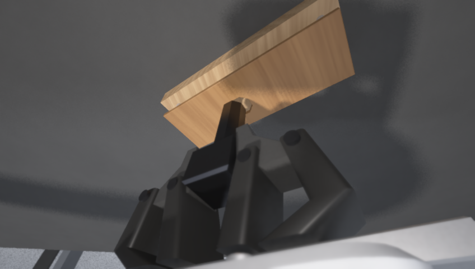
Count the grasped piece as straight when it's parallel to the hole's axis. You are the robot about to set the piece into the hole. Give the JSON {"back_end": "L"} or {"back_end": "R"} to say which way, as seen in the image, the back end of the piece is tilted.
{"back_end": "L"}

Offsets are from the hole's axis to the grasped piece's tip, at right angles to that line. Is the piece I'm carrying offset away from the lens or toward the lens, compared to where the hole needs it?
It's offset toward the lens.

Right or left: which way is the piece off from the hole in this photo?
It's off to the left.

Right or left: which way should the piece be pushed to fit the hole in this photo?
It should be pushed to the right.

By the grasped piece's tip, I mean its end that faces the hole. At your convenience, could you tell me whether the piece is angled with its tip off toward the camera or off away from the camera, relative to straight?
Away

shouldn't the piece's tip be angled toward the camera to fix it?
yes

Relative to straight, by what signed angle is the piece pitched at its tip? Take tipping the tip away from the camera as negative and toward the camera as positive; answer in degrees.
-5°
